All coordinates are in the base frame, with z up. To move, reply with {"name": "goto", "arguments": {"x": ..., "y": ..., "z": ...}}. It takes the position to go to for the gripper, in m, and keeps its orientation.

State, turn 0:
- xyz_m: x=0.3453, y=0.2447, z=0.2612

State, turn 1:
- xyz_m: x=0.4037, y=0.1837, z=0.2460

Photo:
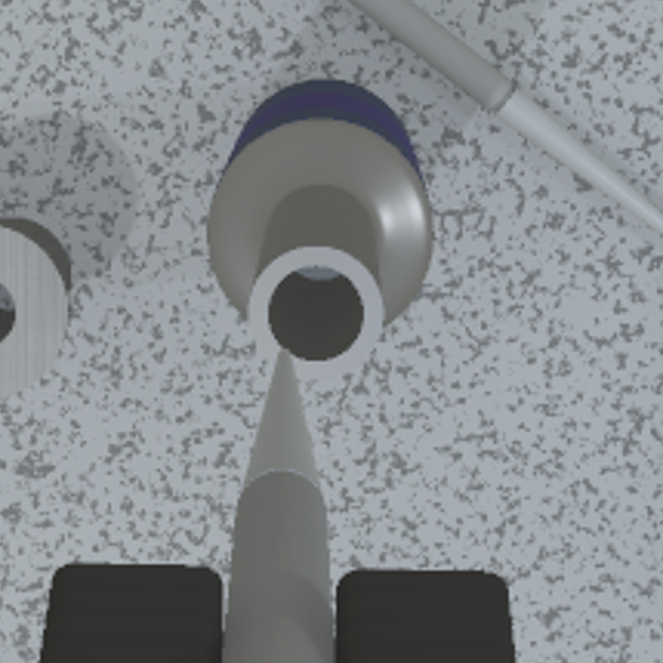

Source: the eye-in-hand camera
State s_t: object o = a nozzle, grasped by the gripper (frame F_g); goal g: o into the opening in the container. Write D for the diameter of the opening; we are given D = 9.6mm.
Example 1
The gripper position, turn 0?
x=0.3453, y=0.2447, z=0.2612
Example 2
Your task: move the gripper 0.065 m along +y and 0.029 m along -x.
{"name": "goto", "arguments": {"x": 0.3747, "y": 0.2487, "z": 0.2460}}
